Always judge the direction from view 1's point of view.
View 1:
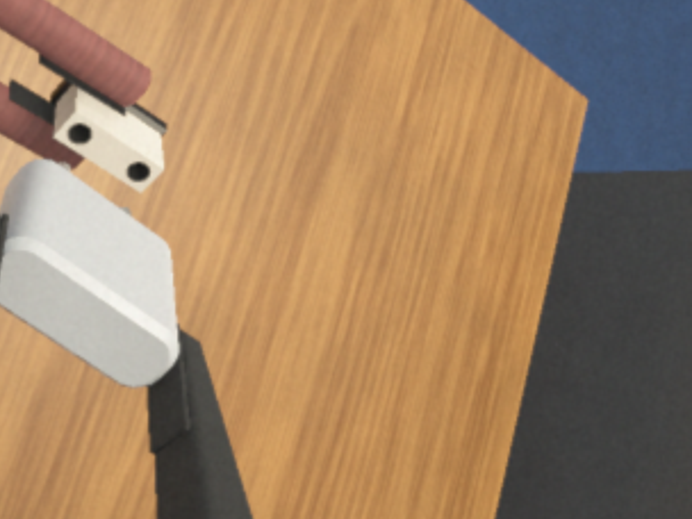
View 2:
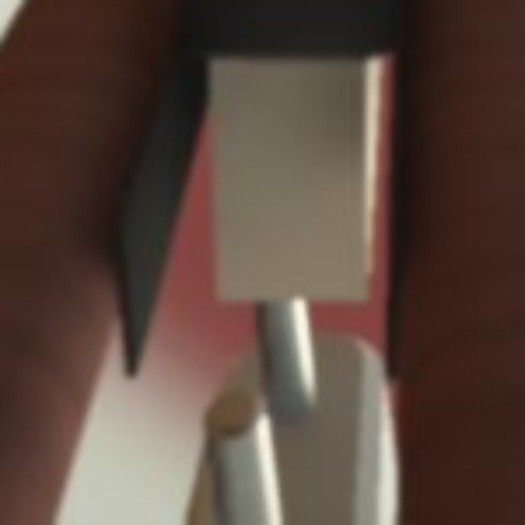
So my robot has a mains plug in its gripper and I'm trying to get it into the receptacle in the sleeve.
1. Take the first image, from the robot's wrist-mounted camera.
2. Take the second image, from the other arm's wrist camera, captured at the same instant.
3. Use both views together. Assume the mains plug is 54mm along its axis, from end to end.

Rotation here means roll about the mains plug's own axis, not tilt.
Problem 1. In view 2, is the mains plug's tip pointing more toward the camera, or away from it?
Toward
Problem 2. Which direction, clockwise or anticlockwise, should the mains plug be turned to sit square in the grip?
Clockwise
